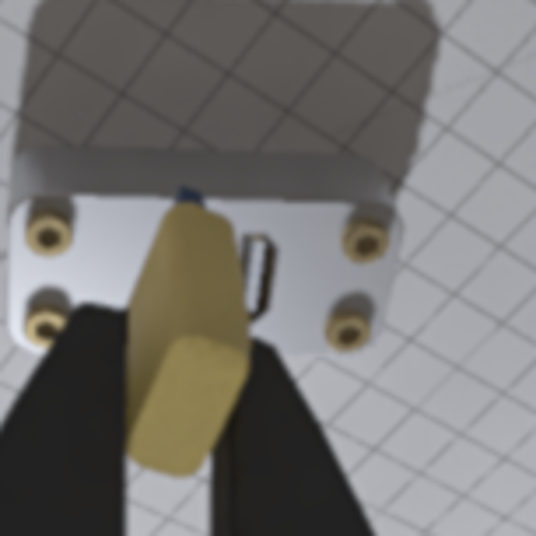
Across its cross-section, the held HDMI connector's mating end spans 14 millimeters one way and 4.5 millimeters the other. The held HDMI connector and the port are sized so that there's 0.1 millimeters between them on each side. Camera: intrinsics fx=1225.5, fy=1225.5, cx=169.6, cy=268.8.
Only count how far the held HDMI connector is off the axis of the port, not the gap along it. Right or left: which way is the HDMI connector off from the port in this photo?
It's off to the left.
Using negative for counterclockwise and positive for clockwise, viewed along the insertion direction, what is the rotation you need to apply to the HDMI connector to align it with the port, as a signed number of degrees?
-16.9°
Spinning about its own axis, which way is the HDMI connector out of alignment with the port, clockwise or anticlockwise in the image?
It's out clockwise.
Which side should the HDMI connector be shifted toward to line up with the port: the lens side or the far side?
the far side
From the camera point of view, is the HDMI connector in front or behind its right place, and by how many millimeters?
In front, 15.1 mm
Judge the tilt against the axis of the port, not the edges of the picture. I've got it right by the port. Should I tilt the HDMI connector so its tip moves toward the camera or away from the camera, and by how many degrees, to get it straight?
Tip toward the camera, 8.9°
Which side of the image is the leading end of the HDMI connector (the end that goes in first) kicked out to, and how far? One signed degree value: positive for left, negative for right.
-1.8°
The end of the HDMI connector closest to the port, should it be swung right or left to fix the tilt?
It should be swung left.
